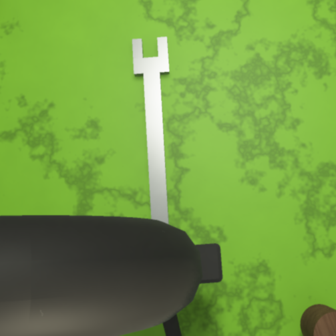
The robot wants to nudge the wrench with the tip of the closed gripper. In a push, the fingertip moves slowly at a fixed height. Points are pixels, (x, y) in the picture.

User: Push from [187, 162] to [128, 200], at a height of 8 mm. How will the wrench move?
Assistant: It slides, and turns clockwise by about 20° (seen from above).

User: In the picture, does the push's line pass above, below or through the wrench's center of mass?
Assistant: Below it

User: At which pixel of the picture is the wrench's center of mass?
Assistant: [154, 122]

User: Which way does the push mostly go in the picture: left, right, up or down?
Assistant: left
